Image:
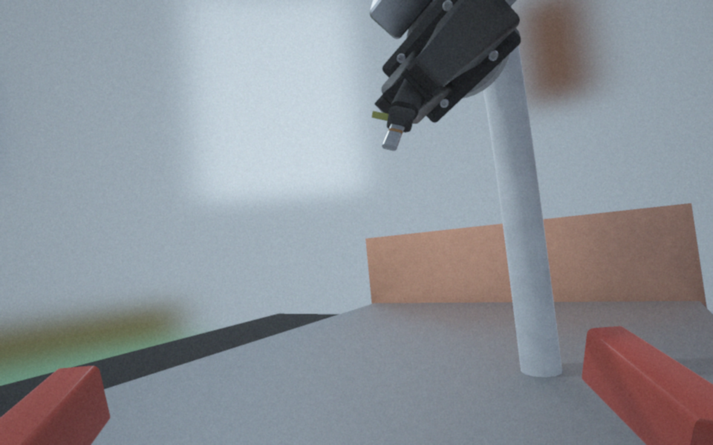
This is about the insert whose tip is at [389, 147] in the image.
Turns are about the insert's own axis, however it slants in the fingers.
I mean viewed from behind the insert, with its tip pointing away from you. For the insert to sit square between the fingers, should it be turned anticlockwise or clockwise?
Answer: Anticlockwise
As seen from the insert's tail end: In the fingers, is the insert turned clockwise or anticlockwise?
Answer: Clockwise
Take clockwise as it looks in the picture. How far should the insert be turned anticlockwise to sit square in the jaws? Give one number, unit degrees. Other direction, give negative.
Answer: -32
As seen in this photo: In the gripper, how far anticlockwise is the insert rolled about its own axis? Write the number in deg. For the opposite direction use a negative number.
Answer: 32
